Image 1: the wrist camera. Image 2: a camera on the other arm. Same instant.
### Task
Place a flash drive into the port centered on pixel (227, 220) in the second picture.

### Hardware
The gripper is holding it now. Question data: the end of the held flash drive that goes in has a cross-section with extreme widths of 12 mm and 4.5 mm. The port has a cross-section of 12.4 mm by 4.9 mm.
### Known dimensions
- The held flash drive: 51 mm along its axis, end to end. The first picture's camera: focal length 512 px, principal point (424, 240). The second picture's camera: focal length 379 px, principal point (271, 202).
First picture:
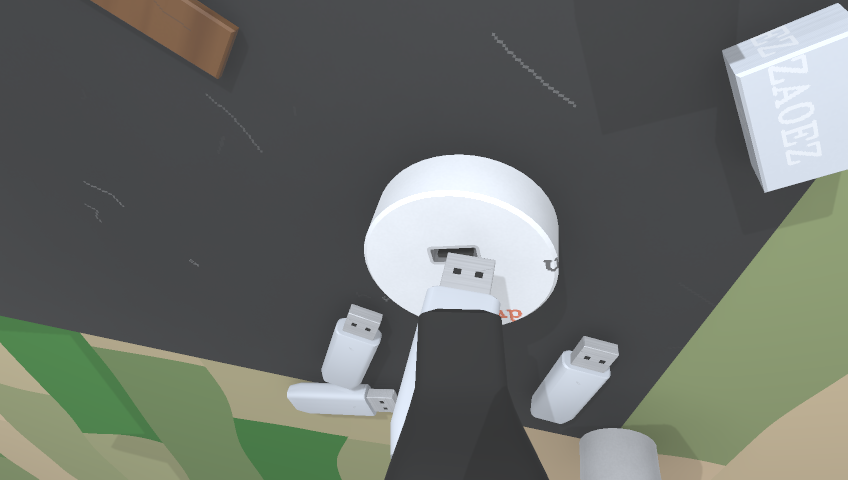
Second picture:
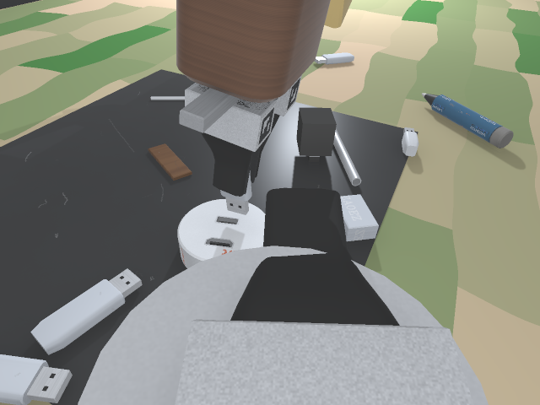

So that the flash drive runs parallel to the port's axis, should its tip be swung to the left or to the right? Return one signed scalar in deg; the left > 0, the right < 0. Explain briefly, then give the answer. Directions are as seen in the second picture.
Tip at (238, 210)
10 mm back along its center line: (236, 197)
If it were straight, that would be at (237, 197)
The difference has a component of 1.2 px to the left
At about 1.78 px/mm, that's 1.2 / 1.78 = 0.7 mm
Its back end leans asin(0.7 / 10) = 4° that way, so its tip points to the right
Final answer: 4
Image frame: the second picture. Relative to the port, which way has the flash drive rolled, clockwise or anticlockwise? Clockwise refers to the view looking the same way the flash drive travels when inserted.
Clockwise
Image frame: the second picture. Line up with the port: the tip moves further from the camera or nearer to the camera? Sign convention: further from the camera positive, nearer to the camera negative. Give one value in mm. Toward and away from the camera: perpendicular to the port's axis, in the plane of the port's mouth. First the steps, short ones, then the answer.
The second picture: tip at (238, 210), port at (227, 220)
The first picture: tip at (471, 261), port at (454, 254)
Let g be the gap along the axis, d the offset away from the second picture's camera, and s the offset to the right in the second picture
s ≈ 6.5 mm
In the second picture it looks 5.4 mm out along the axis: 0.74 g + 0.67 d - 0.01 s = 5.4
In the first picture it looks 0.7 mm out along the axis: 0.72 g - 0.59 d - 0.38 s = 0.7
Solving: g = 5.8 mm, d = 1.7 mm
Final answer: -1.7
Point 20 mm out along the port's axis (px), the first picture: (442, 313)
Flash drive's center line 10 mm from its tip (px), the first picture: (464, 292)
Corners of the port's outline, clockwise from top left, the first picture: (429, 249), (475, 247), (478, 260), (433, 262)
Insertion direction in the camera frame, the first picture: [0.18, -0.68, 0.71]
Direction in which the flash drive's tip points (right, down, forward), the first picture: [0.22, -0.72, 0.66]
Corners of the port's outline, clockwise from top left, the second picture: (218, 216), (238, 219), (236, 224), (215, 221)
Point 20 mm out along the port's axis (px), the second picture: (226, 193)
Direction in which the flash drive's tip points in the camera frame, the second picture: [0.03, 0.74, 0.67]
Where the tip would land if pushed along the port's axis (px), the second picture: (238, 218)
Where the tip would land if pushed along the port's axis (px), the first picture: (473, 245)
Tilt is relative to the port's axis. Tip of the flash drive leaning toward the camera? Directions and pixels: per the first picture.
Yes
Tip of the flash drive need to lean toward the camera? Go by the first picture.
No
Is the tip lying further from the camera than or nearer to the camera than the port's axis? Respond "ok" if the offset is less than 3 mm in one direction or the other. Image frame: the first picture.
Nearer
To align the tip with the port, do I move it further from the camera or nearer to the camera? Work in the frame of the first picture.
Further
